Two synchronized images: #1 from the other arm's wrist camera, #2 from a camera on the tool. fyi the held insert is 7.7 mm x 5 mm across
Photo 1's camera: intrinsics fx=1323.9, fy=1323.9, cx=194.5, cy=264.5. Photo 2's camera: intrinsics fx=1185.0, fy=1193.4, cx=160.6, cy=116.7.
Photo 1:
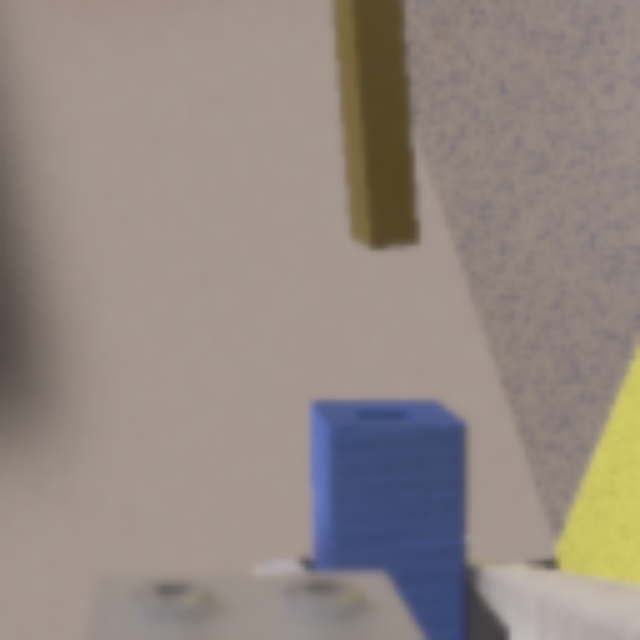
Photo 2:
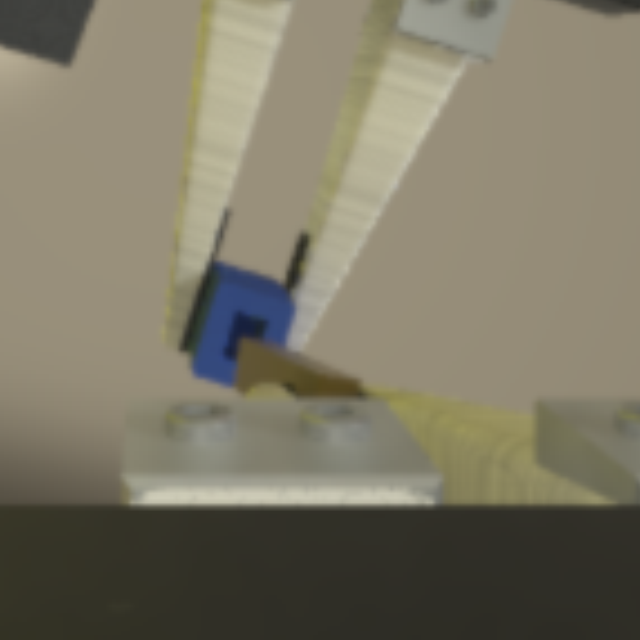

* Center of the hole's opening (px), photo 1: (384, 412)
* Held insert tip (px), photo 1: (384, 242)
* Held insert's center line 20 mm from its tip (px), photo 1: (369, 43)
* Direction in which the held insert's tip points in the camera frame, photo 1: [0.10, 0.98, 0.18]
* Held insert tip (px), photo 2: (252, 364)
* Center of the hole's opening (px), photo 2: (244, 340)
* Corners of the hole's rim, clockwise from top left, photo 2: (235, 311), (266, 321), (252, 368), (221, 358)
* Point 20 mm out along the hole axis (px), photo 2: (254, 368)
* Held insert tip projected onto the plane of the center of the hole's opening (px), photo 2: (243, 340)
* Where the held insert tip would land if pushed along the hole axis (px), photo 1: (384, 412)
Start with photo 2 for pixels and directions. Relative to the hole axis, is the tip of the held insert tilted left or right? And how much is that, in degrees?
Left, 7 deg
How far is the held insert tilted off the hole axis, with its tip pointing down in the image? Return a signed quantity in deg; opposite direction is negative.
6
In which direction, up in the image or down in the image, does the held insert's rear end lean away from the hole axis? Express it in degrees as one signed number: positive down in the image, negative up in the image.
-6
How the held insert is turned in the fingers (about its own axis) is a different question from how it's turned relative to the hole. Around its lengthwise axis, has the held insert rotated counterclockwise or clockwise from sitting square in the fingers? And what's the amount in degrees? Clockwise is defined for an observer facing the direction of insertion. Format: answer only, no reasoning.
Clockwise, 9 deg
